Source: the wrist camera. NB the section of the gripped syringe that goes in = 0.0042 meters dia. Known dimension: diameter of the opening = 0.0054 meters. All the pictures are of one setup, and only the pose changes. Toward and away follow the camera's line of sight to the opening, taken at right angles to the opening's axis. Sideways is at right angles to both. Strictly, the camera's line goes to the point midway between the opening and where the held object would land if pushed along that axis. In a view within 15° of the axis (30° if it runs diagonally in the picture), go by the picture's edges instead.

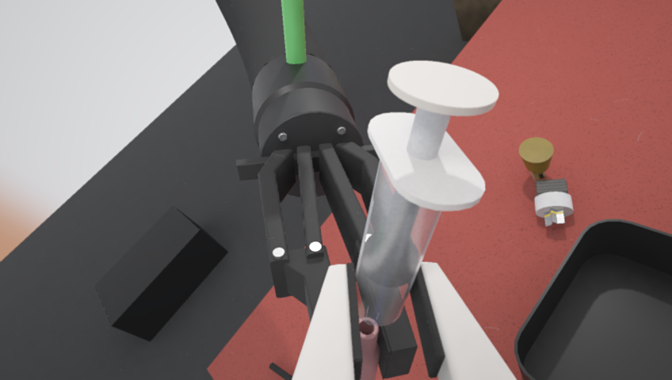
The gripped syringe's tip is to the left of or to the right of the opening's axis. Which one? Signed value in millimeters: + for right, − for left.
1
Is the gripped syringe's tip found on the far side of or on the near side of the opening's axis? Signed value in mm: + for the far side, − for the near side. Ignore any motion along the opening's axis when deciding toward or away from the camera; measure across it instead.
0
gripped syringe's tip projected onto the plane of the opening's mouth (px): (369,326)

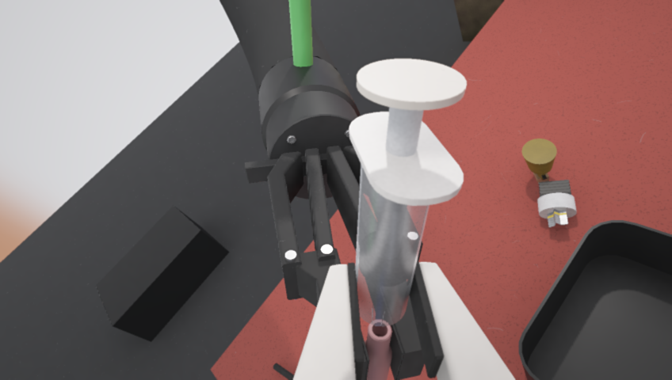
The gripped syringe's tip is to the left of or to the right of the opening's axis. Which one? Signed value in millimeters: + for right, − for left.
-1
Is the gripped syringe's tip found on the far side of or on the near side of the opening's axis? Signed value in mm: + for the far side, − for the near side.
-1
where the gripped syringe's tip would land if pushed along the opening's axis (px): (375,330)

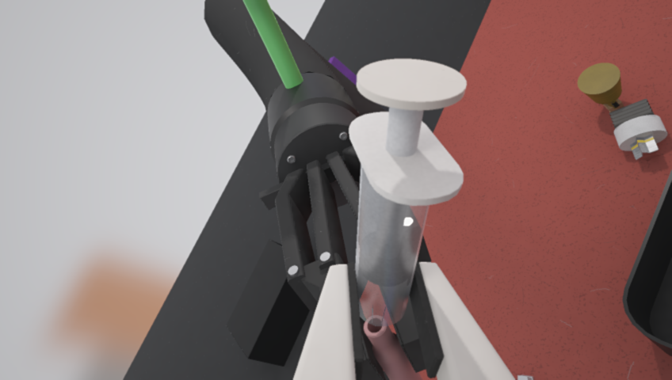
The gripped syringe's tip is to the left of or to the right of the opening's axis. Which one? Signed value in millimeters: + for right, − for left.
1
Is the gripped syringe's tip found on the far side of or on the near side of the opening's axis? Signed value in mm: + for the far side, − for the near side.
-1
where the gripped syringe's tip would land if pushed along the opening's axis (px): (380,326)

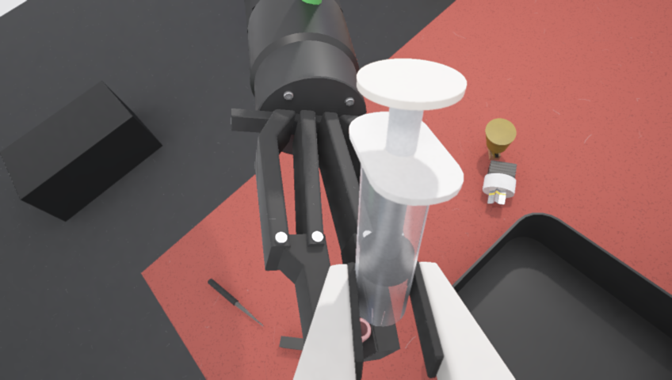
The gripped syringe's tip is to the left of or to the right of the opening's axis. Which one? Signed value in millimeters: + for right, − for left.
0
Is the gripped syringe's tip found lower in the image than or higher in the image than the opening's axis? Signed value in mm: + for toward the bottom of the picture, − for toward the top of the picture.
2
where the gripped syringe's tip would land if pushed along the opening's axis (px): (361,334)

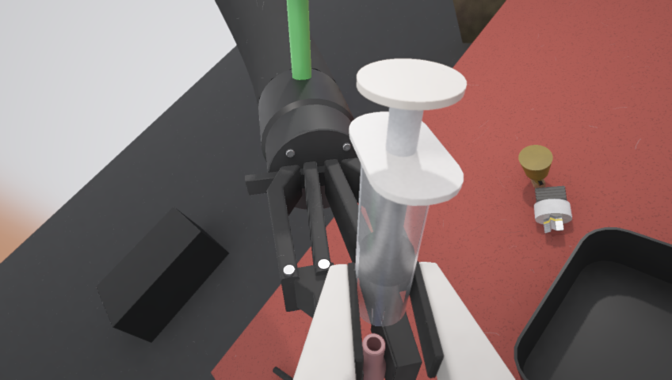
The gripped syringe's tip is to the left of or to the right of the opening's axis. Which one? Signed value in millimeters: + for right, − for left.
0
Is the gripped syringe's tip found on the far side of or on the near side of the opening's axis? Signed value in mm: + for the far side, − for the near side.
0
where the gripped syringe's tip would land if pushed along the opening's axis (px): (373,343)

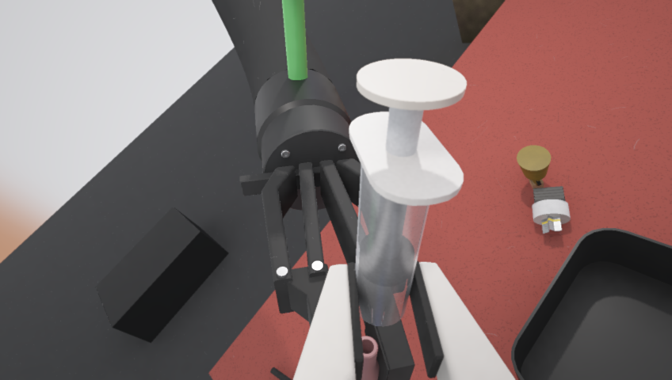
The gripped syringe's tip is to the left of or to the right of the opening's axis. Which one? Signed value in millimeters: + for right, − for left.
3
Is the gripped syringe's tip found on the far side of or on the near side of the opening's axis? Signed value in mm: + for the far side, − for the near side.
2
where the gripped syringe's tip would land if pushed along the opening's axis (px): (374,343)

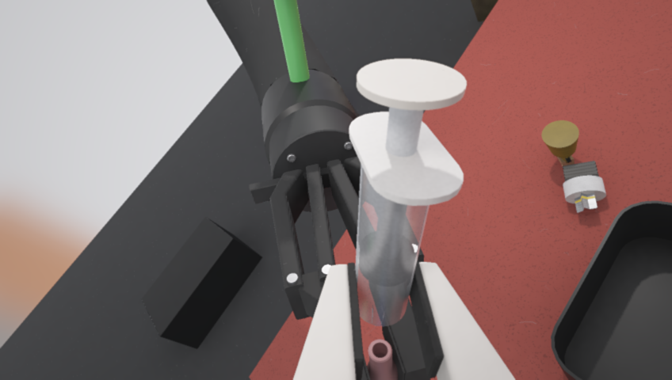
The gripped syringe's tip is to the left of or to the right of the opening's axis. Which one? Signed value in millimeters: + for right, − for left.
0
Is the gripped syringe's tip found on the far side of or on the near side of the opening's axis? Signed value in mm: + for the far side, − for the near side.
4
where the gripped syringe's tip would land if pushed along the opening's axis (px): (378,339)

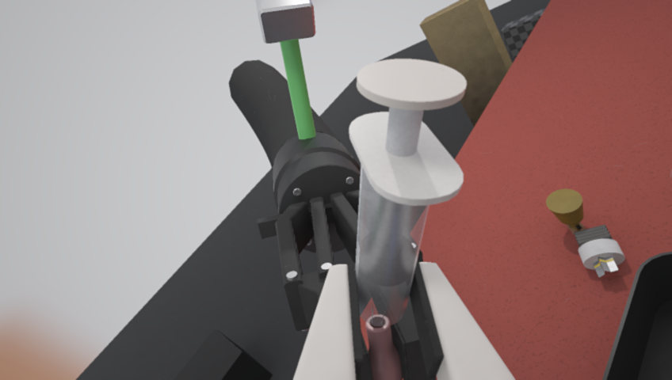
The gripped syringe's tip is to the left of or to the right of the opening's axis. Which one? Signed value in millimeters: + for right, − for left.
0
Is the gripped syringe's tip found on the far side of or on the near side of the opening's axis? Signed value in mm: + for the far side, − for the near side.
0
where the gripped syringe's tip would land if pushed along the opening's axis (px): (377,323)
